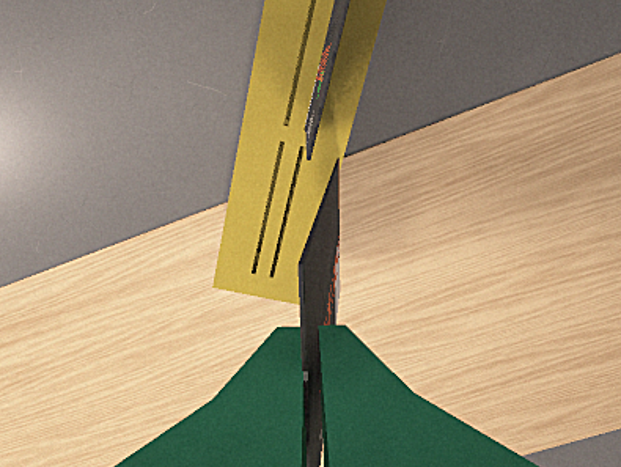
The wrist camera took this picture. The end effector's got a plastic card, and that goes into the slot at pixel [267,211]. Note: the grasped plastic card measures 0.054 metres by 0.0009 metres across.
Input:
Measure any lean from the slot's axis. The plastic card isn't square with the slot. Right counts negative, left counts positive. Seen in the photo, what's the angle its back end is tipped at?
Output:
8.7°

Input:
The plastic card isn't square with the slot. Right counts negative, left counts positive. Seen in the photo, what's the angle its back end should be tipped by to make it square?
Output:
-8.7°

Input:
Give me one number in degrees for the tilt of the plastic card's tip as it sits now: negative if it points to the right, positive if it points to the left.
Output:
-8.7°

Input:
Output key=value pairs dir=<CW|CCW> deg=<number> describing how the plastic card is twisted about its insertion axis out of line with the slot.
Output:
dir=CCW deg=15.2

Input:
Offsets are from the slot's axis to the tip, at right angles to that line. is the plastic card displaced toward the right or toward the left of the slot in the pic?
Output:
toward the right

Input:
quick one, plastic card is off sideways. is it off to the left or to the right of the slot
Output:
to the right

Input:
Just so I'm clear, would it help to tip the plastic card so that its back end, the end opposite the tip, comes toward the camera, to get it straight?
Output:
No

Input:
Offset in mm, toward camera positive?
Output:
-6 mm

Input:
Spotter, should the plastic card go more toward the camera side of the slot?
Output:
Yes
